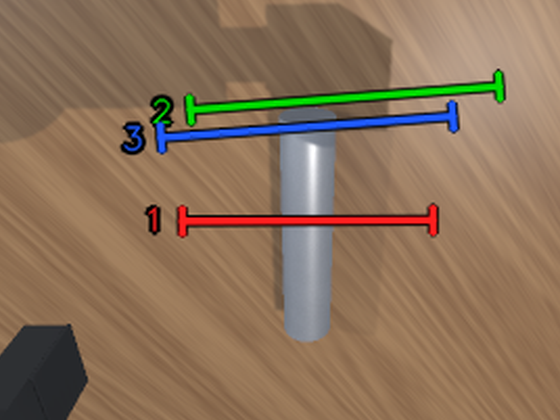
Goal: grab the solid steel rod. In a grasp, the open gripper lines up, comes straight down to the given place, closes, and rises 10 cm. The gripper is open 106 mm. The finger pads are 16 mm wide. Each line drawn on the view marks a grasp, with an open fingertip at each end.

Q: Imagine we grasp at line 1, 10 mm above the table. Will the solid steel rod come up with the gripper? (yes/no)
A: yes
